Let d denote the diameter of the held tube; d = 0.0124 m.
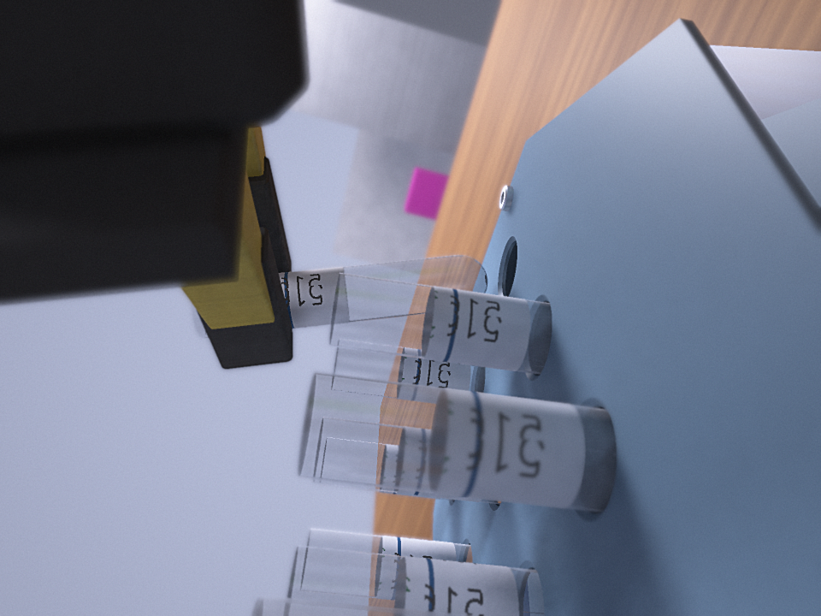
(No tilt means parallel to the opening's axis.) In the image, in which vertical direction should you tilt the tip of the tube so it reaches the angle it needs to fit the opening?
Down
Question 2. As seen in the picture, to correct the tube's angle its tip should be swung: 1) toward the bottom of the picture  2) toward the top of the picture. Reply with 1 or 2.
1
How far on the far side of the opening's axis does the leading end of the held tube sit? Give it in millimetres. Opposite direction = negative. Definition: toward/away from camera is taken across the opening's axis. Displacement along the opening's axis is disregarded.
3.3
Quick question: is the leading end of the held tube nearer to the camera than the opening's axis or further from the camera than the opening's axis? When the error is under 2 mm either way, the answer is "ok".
Further
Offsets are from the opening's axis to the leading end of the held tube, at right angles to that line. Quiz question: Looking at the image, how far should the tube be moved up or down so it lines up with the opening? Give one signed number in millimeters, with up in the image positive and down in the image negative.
+2.8 mm
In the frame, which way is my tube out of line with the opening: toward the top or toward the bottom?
bottom
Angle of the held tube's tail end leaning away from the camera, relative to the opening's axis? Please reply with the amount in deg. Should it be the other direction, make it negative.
-2.3
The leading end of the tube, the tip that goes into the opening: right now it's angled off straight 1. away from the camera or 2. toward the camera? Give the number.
1
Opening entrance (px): (507, 269)
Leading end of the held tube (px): (486, 279)
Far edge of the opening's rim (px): (500, 269)
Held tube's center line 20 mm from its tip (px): (398, 288)
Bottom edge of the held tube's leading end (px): (486, 284)
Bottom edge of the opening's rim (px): (502, 298)
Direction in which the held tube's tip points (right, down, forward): [0.99, -0.11, 0.10]
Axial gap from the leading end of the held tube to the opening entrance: 3.5 mm
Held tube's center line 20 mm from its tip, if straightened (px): (398, 266)
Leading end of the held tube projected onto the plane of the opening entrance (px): (501, 281)
